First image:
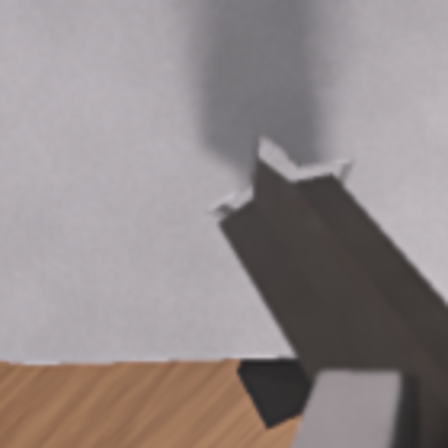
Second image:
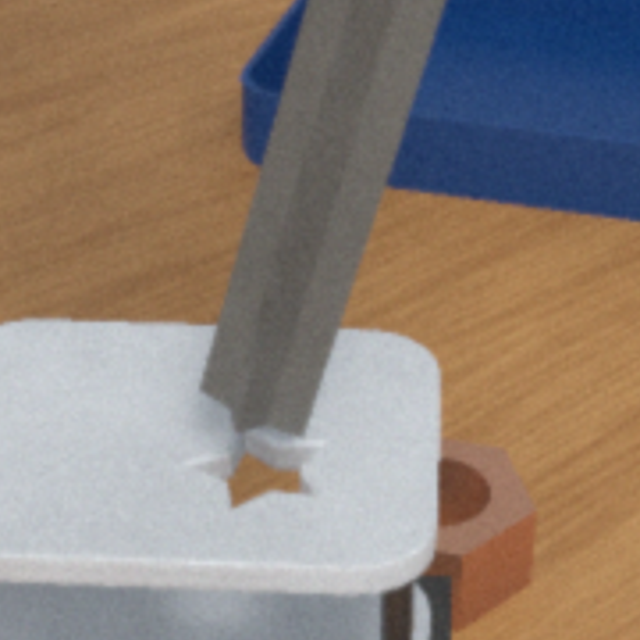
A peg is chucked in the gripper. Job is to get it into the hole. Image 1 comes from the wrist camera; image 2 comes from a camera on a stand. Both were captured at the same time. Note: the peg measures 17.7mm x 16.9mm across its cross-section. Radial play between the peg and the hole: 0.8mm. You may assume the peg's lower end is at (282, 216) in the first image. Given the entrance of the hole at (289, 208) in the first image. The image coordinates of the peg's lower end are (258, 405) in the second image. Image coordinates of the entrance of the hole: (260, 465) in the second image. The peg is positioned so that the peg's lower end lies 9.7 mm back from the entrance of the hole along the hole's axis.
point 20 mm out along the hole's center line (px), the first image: (283, 256)
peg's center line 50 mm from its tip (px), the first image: (379, 349)
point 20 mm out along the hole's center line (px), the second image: (258, 355)
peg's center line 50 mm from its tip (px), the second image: (346, 116)
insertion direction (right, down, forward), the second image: [0.00, 0.82, 0.57]
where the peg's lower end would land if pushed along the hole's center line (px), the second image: (259, 457)
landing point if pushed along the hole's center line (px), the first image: (285, 194)
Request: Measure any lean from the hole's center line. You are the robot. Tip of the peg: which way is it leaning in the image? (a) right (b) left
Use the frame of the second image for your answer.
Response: b
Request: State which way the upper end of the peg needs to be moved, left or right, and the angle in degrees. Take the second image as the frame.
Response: Left, 15.1 degrees
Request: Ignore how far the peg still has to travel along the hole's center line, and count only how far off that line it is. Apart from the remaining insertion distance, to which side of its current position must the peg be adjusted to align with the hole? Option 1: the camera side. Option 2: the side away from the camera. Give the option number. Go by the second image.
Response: 1
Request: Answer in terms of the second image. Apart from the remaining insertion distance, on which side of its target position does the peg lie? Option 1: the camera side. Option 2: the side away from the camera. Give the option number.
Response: 2
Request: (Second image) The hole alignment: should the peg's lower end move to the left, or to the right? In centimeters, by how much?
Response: right, 0.02 cm
